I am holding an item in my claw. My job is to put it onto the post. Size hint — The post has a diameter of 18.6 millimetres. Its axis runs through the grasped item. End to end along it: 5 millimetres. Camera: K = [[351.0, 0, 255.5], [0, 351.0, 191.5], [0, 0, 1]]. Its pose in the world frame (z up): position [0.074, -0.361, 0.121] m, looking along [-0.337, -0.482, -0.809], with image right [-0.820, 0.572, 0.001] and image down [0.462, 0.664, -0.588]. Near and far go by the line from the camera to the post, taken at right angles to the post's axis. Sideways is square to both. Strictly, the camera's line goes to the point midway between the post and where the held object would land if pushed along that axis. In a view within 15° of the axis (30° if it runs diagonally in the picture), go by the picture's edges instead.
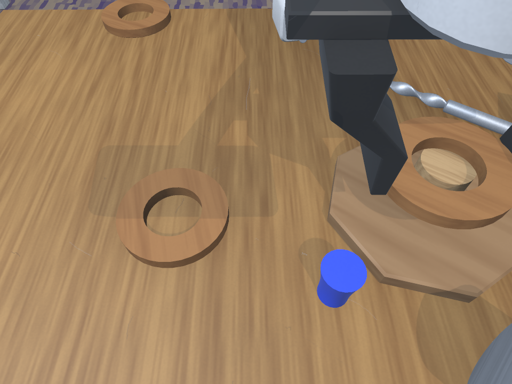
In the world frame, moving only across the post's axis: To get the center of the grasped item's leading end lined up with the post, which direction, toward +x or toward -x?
-x
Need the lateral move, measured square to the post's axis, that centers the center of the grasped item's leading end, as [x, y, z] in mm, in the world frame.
[-6.6, -1.8, 0.0]
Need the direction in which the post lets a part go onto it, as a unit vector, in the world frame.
[0.00, 0.00, -1.00]
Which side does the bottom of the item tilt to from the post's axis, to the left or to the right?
right
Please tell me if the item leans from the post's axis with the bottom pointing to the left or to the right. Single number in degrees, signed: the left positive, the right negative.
-1.5
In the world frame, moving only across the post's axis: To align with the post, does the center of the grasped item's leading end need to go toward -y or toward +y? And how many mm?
1.8 mm -y
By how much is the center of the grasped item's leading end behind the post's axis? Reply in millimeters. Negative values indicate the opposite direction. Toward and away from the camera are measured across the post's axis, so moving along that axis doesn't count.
-6.8
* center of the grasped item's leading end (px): [441, 173]
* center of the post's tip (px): [448, 163]
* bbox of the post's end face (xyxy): [420, 143, 477, 184]
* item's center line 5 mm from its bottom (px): [447, 163]
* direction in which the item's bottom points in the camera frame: [0.03, 0.59, 0.81]
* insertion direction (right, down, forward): [0.00, 0.59, 0.81]
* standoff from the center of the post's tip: 0.9 mm
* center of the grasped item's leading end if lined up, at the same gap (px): [449, 161]
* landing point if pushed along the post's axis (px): [440, 175]
